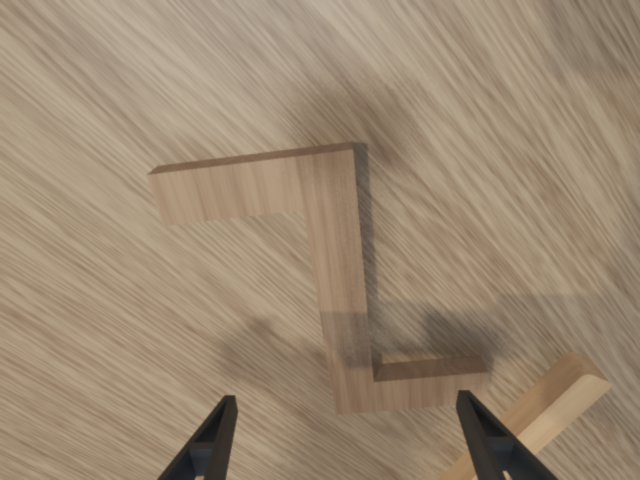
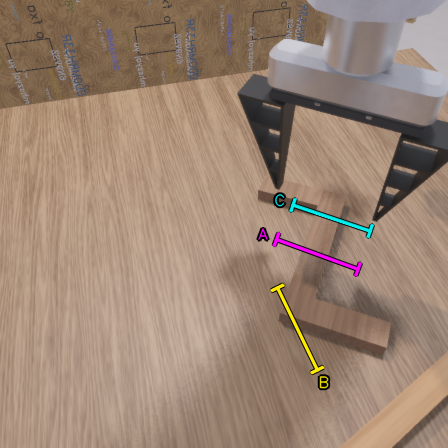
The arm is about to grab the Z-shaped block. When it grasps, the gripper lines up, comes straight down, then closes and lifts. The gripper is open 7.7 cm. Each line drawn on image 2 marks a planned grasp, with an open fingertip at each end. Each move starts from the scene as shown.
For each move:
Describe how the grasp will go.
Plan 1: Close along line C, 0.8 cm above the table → A finger hits the Z-shaped block on the way in.
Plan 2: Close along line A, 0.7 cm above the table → It's held firmly, and lifts cleanly.
